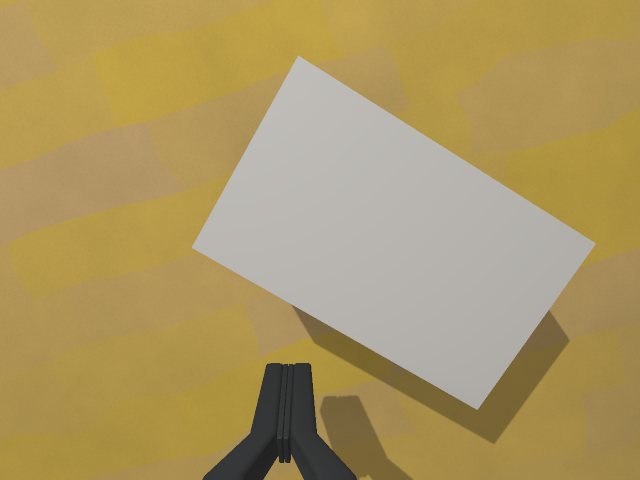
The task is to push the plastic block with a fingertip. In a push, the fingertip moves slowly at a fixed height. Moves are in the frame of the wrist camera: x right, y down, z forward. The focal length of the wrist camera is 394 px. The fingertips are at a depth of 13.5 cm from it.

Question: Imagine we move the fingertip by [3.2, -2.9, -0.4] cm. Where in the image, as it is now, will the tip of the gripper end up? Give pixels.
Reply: [385, 292]

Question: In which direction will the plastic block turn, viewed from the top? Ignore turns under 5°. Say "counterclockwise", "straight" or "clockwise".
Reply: counterclockwise
